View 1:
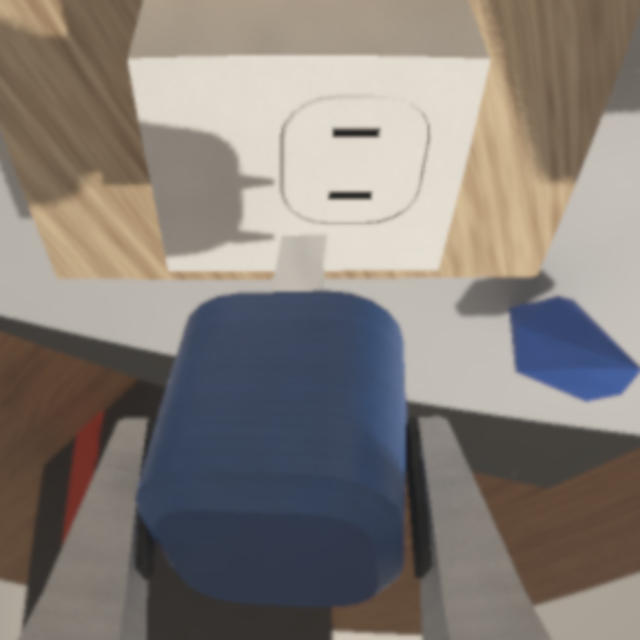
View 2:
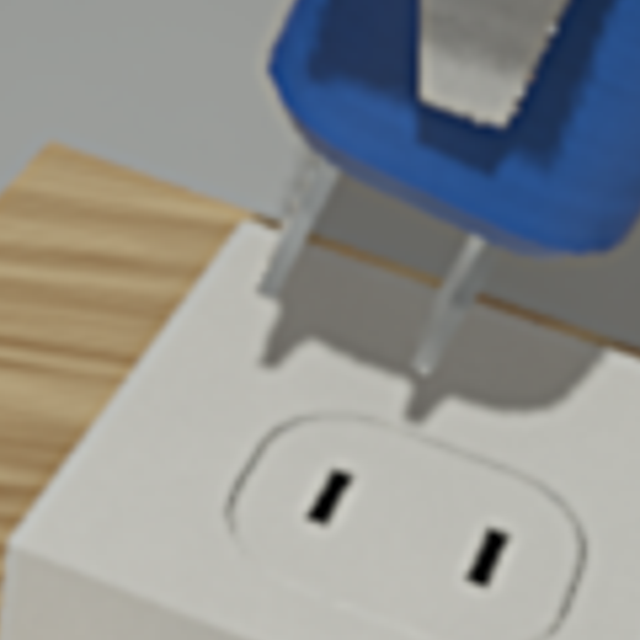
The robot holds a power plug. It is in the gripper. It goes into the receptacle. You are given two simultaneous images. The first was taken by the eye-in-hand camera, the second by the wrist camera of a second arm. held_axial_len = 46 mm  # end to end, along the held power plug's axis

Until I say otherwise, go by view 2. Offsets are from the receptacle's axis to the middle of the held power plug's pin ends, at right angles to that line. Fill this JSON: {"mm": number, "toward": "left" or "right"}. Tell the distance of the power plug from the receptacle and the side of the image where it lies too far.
{"mm": 8, "toward": "left"}
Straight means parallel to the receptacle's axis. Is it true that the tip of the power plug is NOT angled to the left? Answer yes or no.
no
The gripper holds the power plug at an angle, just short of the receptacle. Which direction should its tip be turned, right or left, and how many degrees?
Right, 13 degrees
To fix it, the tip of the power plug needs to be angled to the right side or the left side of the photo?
It needs to be angled to the right side.
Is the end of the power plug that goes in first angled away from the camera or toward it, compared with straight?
toward
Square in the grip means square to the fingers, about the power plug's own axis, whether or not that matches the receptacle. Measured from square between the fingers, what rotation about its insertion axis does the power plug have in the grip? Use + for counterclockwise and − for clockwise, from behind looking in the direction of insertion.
8°
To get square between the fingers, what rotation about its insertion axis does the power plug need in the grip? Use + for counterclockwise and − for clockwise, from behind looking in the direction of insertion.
-8°
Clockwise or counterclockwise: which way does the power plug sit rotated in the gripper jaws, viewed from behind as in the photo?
Counterclockwise
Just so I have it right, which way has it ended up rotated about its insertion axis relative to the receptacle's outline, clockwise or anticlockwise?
Anticlockwise
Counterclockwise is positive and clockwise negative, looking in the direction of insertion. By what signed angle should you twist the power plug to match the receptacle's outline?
-9°
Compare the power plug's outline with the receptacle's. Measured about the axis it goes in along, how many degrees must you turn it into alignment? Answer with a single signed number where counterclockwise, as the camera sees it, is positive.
-9 degrees
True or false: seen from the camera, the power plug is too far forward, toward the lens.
False
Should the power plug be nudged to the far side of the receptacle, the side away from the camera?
No
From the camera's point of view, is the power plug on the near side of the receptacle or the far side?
The far side.
